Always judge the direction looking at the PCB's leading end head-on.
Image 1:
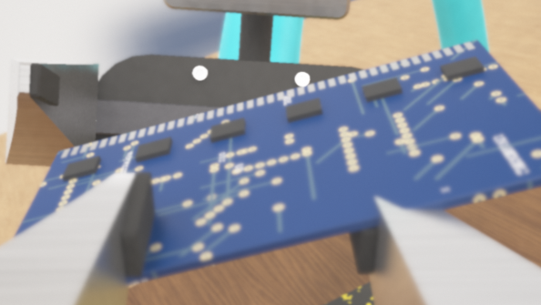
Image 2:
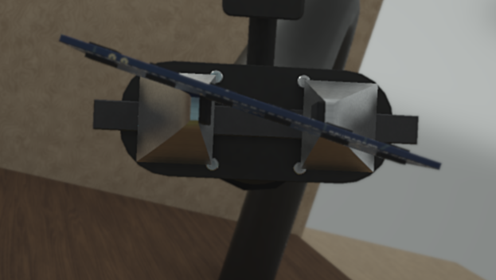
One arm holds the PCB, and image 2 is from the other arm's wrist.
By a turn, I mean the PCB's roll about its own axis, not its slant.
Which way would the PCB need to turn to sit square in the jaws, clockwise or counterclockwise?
Counterclockwise
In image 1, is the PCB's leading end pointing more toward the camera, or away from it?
Away
